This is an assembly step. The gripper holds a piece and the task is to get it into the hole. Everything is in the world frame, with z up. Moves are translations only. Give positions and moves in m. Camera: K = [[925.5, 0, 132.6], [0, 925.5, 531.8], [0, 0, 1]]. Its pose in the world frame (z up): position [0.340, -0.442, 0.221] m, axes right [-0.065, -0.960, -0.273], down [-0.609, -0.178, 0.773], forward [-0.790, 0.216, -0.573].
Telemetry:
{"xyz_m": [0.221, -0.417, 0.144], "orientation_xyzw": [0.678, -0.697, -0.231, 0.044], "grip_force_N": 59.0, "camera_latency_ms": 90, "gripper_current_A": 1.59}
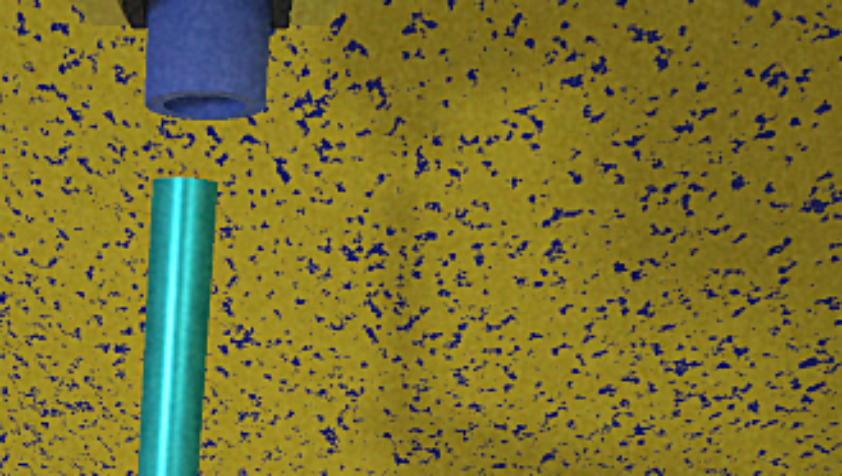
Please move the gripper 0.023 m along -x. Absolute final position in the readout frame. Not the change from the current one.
[0.198, -0.417, 0.144]
